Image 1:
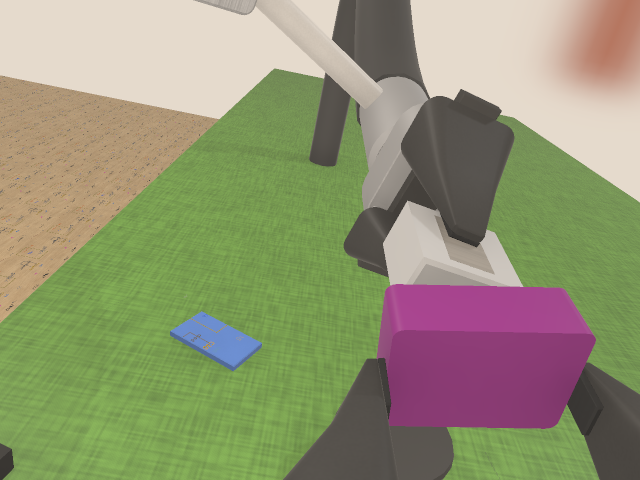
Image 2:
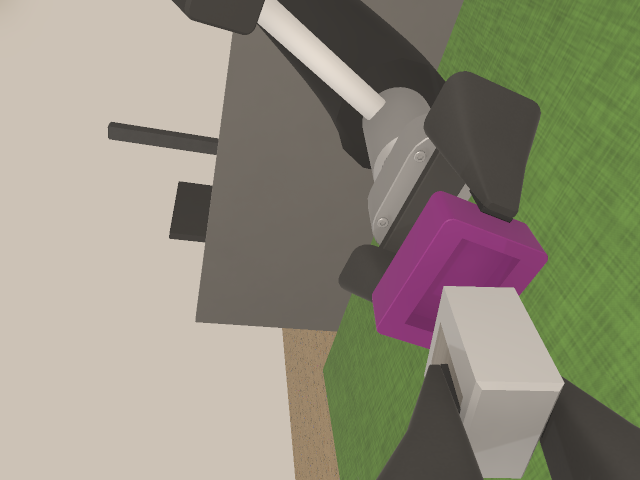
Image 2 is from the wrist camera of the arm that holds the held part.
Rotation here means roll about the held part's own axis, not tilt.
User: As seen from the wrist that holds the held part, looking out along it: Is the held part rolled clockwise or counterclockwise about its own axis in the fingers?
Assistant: Clockwise
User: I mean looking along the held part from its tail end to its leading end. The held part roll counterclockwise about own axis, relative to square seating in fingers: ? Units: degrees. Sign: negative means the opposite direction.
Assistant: -2
